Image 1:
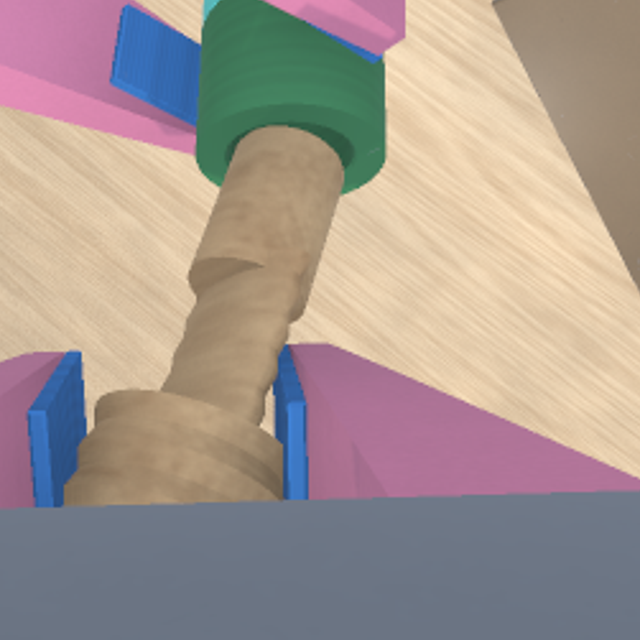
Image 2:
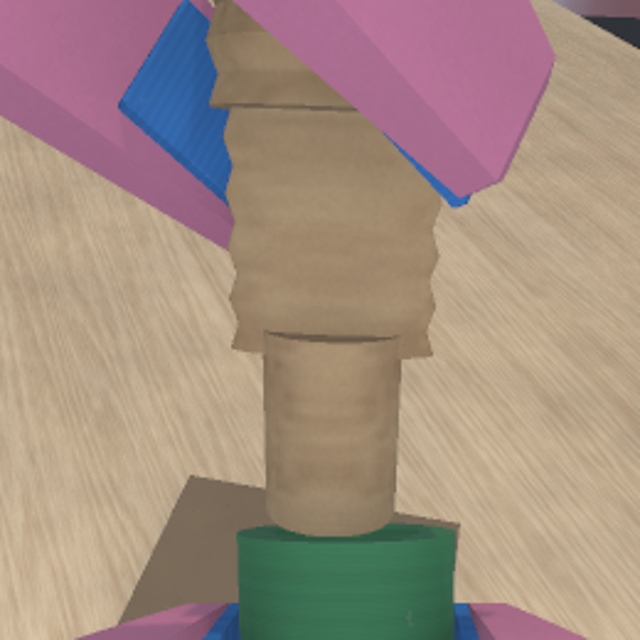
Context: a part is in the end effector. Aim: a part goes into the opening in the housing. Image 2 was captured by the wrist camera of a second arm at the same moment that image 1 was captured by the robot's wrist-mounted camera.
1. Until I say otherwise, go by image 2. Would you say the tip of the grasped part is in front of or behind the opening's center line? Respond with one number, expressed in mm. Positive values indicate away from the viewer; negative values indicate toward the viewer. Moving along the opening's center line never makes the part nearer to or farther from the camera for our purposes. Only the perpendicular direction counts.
-1.7
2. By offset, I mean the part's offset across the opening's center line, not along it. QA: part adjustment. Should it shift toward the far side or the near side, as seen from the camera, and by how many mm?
Far side, 1.7 mm
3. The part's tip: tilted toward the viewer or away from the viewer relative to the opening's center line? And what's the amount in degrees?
17° away
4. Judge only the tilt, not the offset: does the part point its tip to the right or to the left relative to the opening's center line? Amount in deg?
1° left
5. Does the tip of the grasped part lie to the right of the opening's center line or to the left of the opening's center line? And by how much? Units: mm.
2.5 mm left
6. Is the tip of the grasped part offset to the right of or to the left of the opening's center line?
Left
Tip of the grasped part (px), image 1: (290, 163)
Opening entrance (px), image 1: (289, 158)
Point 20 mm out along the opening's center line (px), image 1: (288, 259)
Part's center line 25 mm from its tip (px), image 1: (250, 279)
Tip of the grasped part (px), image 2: (330, 513)
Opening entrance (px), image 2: (346, 531)
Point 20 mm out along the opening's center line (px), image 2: (345, 401)
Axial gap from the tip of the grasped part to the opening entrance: 2.9 mm
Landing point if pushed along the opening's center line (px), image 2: (331, 532)
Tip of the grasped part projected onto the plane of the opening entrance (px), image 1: (290, 149)
